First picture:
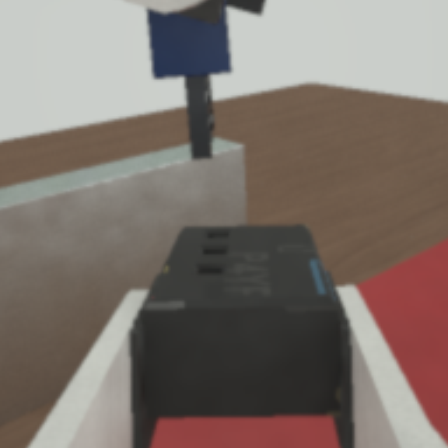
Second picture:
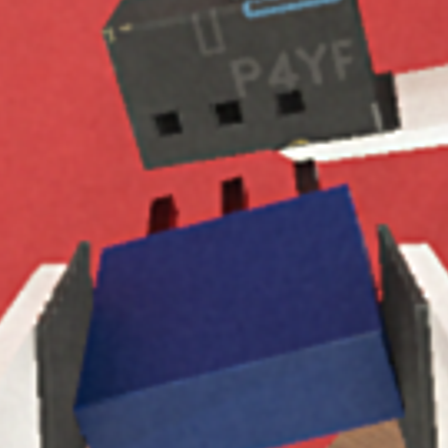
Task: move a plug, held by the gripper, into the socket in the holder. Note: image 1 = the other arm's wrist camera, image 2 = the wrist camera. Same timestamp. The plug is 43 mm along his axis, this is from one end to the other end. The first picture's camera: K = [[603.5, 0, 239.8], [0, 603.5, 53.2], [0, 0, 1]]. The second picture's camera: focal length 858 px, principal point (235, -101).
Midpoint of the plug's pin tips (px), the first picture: (204, 141)
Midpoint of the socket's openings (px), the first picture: (214, 249)
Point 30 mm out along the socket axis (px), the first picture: (210, 99)
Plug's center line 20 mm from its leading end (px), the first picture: (195, 40)
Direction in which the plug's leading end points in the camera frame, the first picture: [0.08, 0.99, 0.08]
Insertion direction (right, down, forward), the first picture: [0.03, 1.00, -0.03]
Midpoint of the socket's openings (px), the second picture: (228, 115)
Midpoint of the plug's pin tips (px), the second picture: (234, 187)
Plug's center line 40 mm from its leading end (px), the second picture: (239, 395)
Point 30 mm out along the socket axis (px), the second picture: (205, 215)
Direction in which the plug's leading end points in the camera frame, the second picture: [-0.01, -0.30, 0.96]
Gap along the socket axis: 22 mm
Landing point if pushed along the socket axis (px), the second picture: (247, 117)
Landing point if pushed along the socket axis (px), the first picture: (207, 254)
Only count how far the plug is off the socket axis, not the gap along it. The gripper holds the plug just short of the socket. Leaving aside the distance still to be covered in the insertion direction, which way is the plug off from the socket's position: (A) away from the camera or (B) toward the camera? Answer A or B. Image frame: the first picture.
B
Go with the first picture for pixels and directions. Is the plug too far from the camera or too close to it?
Too close to the camera, by 3 mm.
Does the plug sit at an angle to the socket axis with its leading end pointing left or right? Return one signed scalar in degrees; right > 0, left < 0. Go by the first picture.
4
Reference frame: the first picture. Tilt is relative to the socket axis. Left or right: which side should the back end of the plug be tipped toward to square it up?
Right
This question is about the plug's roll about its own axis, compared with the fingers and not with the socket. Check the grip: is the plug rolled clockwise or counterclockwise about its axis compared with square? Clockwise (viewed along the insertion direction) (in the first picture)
Counterclockwise
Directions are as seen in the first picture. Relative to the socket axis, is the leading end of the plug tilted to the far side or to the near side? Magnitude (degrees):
Far side, 6 degrees
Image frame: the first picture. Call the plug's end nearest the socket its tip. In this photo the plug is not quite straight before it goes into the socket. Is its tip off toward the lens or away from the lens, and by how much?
Away from the lens, 6°
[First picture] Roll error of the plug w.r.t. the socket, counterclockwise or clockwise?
Counterclockwise
